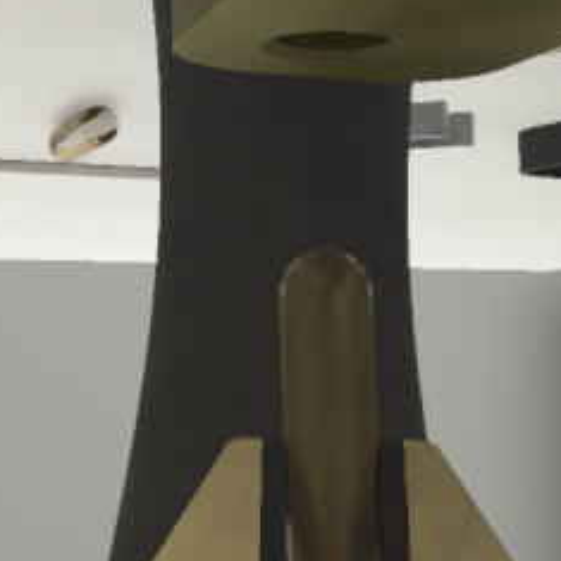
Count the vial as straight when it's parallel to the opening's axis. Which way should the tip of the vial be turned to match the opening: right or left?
Right
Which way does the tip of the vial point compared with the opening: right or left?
Left
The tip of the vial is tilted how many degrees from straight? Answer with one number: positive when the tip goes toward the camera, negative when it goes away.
+9.9°
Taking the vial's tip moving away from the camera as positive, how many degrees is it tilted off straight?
-9.9°
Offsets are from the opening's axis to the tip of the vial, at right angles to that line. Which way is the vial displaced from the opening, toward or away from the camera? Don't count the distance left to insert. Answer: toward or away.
away
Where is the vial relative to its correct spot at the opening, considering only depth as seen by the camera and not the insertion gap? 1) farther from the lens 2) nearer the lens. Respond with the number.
1
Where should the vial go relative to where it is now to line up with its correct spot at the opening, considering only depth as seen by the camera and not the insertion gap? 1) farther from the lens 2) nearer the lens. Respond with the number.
2
